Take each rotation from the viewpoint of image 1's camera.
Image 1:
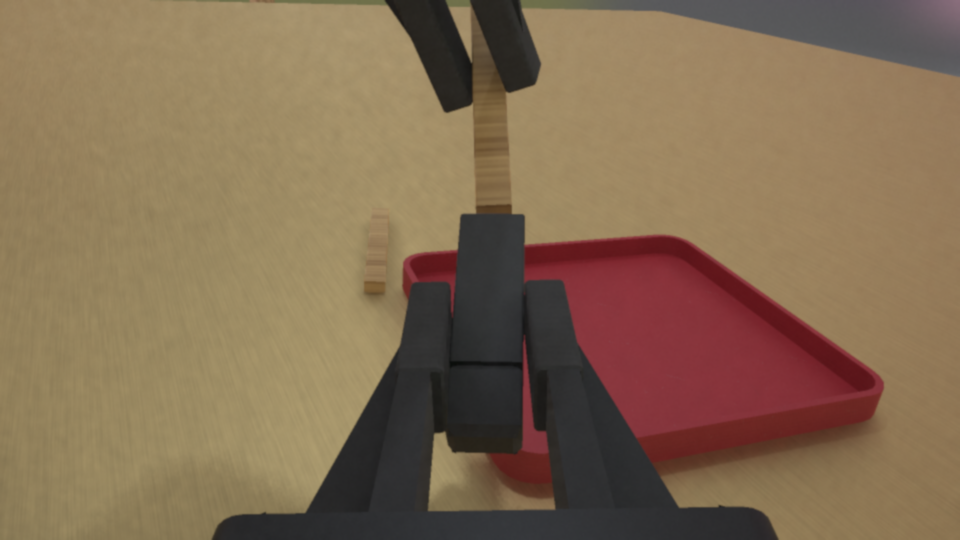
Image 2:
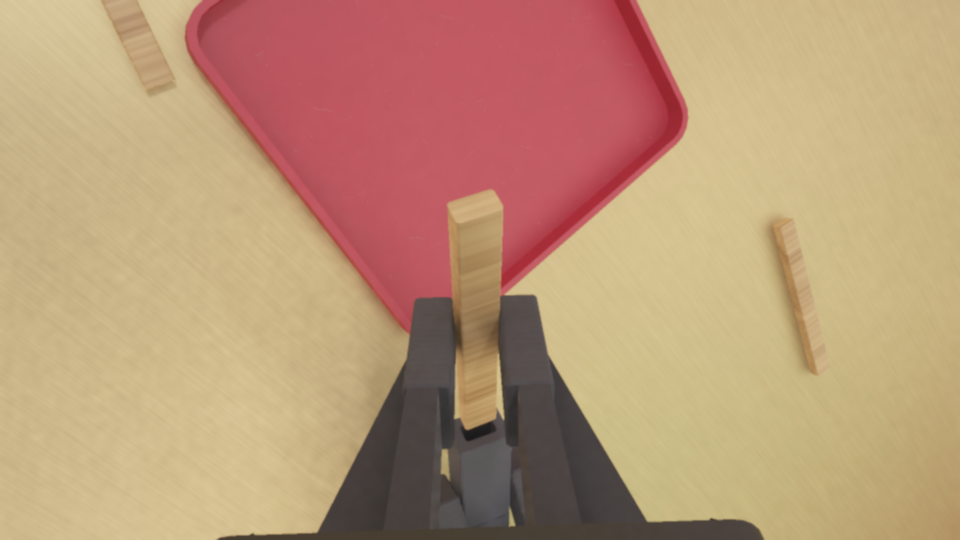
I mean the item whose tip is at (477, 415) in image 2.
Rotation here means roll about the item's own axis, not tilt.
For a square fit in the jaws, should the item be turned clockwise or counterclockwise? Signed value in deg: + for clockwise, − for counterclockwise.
-21
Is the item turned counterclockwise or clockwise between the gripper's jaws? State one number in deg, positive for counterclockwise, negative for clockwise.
-21
